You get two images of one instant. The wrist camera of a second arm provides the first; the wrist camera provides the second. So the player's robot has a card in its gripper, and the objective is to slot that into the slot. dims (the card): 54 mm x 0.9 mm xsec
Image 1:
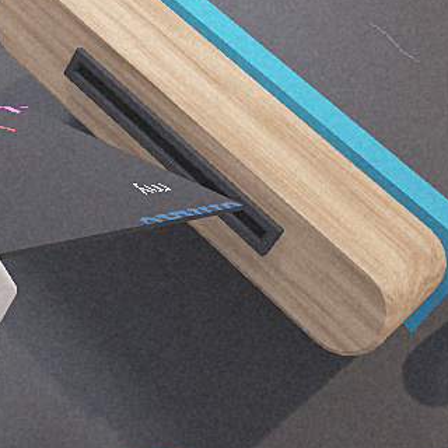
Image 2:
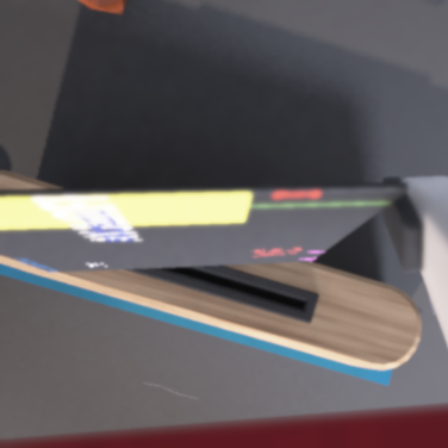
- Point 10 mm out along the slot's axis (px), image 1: [138, 152]
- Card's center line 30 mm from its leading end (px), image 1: [13, 162]
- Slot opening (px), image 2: [190, 272]

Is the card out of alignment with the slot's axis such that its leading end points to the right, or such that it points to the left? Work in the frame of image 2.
Left

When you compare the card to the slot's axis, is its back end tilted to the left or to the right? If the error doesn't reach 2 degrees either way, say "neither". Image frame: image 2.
Right
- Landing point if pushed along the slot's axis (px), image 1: [164, 149]
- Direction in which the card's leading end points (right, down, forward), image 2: [-0.22, 0.23, 0.95]
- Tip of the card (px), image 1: [128, 154]
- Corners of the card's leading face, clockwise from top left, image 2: [57, 267], [304, 257], [305, 261], [57, 272]
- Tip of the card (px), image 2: [185, 264]
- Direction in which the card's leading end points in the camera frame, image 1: [0.50, -0.11, 0.86]

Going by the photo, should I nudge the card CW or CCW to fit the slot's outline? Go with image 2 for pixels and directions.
Nudge it 19.3° CW.

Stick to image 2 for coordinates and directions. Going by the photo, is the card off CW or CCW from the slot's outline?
It's off 19.3° CCW.
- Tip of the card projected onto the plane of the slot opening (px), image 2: [191, 271]
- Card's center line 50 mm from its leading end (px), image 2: [171, 235]
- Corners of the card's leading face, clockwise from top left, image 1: [33, 109], [238, 202], [236, 206], [32, 113]

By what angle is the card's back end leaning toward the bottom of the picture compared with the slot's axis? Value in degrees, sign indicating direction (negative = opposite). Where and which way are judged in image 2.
1.3
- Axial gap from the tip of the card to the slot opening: 13.2 mm
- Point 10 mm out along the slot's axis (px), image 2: [186, 267]
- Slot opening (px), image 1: [165, 148]
